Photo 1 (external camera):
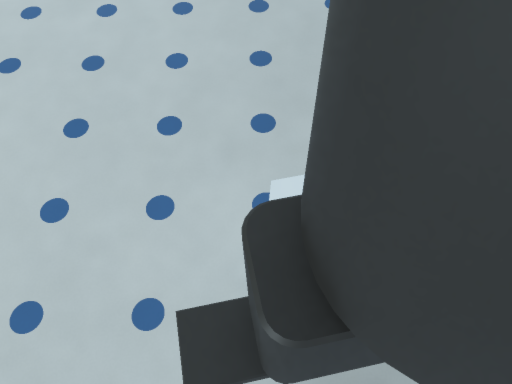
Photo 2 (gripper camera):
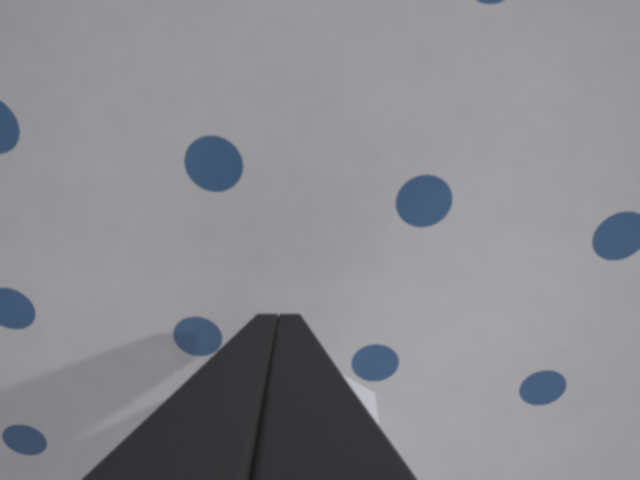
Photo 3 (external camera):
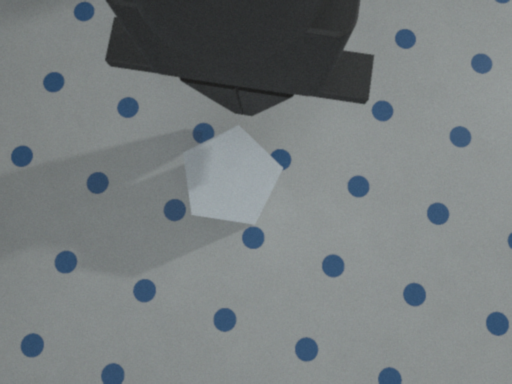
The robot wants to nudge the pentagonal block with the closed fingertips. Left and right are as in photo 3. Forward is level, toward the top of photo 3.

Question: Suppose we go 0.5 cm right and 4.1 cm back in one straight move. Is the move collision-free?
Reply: No
